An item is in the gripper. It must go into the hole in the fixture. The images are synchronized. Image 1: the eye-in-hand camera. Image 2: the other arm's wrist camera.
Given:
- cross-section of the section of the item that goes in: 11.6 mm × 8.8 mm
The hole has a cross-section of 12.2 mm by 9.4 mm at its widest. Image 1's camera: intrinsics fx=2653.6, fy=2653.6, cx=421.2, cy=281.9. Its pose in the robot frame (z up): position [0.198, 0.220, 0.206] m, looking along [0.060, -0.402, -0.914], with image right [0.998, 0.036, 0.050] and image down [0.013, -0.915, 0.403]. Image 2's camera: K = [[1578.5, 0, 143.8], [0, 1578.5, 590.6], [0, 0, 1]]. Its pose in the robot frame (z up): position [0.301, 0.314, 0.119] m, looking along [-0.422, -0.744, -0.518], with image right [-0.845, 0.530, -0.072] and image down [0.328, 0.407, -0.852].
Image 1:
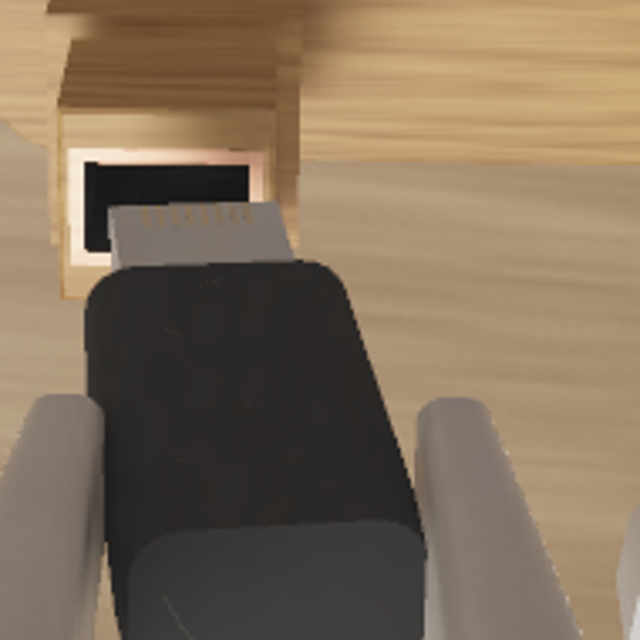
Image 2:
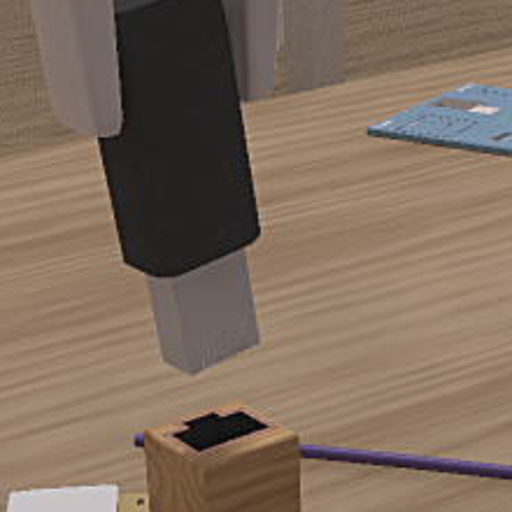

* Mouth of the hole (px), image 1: (166, 208)
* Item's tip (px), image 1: (193, 245)
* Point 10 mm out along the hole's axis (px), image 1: (161, 261)
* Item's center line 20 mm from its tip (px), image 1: (223, 377)
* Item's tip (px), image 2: (212, 354)
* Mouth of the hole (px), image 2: (220, 431)
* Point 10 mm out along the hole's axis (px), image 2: (216, 365)
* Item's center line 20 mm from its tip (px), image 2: (185, 214)
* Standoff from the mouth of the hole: 13.3 mm
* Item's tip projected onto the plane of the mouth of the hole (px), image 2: (216, 442)
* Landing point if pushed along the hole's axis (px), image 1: (198, 175)
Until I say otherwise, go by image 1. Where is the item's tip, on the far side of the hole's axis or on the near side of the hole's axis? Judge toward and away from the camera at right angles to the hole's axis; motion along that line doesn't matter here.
Near side
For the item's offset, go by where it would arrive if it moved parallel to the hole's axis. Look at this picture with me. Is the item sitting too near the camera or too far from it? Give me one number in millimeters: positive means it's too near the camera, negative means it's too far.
+2.8 mm
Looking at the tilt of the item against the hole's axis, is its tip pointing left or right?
Left
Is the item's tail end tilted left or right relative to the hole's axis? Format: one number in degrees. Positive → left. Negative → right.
-7
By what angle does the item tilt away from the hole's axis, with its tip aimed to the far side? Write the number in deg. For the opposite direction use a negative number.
-1
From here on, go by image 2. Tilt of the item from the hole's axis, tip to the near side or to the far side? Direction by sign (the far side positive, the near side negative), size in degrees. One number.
2
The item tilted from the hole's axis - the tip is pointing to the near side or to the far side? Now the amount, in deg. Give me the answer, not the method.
2° to the far side
